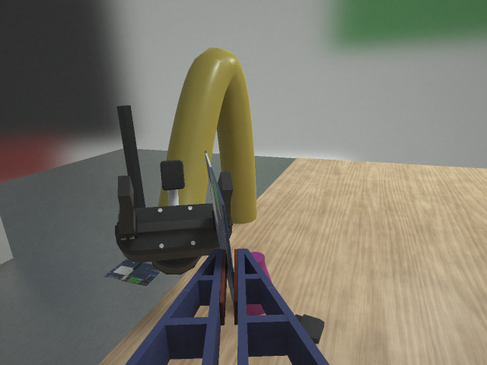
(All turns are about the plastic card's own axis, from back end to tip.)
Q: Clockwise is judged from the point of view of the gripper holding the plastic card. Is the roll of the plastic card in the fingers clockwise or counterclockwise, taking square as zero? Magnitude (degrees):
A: counterclockwise, 5 degrees
